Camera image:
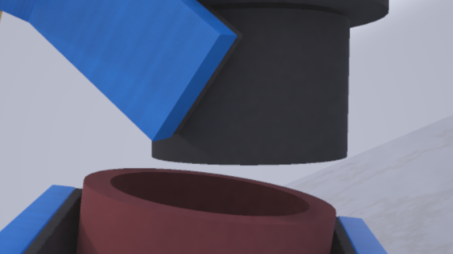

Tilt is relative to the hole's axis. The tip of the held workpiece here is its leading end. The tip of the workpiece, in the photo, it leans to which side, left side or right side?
right

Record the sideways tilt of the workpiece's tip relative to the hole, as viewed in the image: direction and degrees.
Right, 8°

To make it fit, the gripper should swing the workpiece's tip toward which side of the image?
Left

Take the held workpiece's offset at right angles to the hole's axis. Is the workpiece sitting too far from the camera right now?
No

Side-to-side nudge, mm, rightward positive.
-7 mm

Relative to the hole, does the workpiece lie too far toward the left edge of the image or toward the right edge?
It lies too far toward the right edge.

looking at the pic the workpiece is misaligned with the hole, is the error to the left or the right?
to the right
